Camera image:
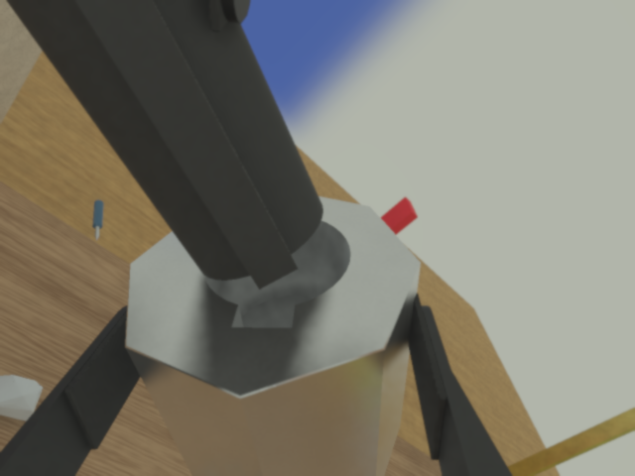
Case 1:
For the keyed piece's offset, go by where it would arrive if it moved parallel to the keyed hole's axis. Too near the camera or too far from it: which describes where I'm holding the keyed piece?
Too far from it.
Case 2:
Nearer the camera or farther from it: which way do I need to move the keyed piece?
Nearer the camera.
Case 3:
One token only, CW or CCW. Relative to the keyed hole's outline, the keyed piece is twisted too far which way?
CCW
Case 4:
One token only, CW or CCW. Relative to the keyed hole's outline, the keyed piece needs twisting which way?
CW
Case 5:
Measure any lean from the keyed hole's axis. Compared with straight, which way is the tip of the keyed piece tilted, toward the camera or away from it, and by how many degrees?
Toward the camera, 6°
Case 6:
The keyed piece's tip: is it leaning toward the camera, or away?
toward
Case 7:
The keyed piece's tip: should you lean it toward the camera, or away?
away
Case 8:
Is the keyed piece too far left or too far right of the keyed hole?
left
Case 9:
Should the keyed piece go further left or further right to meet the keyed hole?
right
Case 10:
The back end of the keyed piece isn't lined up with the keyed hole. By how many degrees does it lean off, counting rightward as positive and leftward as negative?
-18°
